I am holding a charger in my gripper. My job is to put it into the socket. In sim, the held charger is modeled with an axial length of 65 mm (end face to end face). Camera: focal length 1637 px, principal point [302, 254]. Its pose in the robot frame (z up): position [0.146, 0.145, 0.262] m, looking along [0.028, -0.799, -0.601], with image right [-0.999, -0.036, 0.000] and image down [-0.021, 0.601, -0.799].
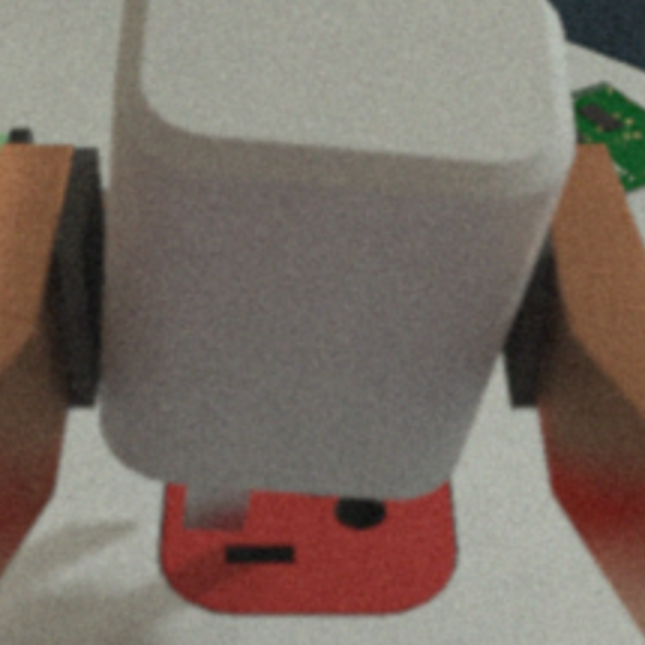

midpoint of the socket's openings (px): [307, 510]
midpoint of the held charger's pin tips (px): [263, 477]
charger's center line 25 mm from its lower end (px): [290, 342]
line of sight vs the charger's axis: 31 degrees
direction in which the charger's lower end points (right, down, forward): [-0.12, 0.62, 0.78]
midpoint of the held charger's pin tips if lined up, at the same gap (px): [307, 461]
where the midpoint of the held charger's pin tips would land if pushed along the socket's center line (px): [264, 526]
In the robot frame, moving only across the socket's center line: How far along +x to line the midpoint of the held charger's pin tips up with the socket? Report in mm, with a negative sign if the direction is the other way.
-4.6
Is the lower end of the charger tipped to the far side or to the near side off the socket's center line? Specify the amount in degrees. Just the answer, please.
15 degrees to the far side
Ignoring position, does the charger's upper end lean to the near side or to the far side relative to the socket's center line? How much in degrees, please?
15 degrees to the near side
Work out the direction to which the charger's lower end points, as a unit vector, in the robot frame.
[0.13, -0.24, -0.96]
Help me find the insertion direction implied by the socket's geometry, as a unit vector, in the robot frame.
[0.00, 0.00, -1.00]
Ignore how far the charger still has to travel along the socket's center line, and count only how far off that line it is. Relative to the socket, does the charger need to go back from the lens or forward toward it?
Back from the lens, 2.3 mm.
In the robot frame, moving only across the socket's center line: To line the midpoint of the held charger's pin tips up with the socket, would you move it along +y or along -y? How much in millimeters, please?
2.5 mm -y
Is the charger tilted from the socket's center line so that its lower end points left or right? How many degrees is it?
7 degrees left
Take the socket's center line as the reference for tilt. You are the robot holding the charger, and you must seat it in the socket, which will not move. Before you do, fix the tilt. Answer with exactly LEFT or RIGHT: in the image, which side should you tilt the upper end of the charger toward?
LEFT
